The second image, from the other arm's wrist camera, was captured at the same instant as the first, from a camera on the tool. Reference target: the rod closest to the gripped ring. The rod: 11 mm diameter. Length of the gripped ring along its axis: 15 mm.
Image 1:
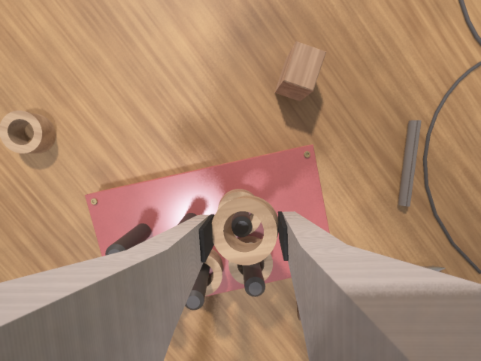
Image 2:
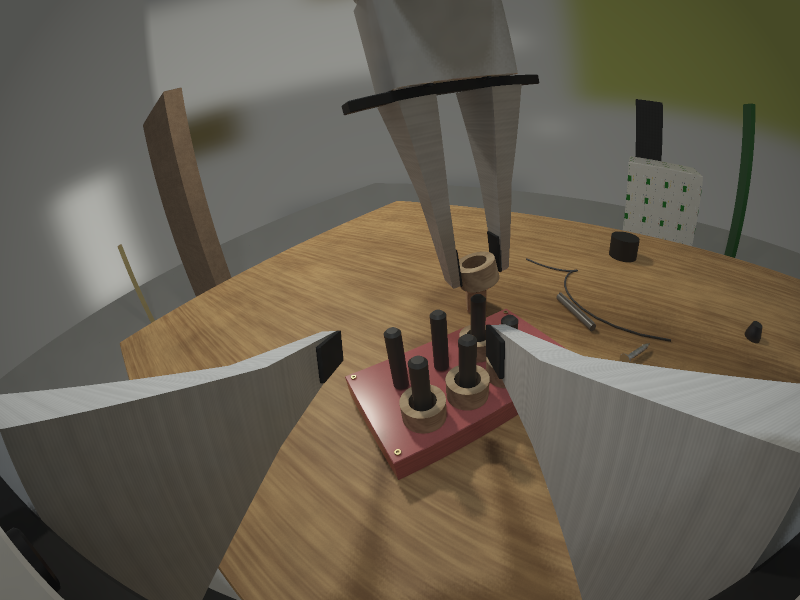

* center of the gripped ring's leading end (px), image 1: (249, 225)
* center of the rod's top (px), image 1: (241, 227)
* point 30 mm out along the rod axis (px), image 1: (244, 246)
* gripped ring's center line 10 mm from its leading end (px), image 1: (245, 229)
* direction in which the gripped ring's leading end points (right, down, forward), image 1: [0.21, -0.04, 0.98]
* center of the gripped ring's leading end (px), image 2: (479, 281)
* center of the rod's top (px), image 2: (478, 296)
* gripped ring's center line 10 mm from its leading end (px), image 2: (476, 268)
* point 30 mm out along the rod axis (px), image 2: (477, 256)
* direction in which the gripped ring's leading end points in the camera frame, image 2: [0.35, 0.81, 0.46]
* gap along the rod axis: 9.4 mm
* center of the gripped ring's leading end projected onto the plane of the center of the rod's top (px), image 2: (479, 293)
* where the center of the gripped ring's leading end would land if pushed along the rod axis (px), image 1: (247, 220)
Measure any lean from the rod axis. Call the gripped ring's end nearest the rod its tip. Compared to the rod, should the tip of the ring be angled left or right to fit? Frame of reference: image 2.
Left.
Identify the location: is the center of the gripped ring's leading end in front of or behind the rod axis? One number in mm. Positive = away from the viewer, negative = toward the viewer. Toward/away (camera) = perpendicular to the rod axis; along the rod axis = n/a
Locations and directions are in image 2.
4.6
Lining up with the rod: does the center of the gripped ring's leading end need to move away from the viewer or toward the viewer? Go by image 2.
toward
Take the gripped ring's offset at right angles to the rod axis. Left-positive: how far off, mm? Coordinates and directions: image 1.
-3.1 mm
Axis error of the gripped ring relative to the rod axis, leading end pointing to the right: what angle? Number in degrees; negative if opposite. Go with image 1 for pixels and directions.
13
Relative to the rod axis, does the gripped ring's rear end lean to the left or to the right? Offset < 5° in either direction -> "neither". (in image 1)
left
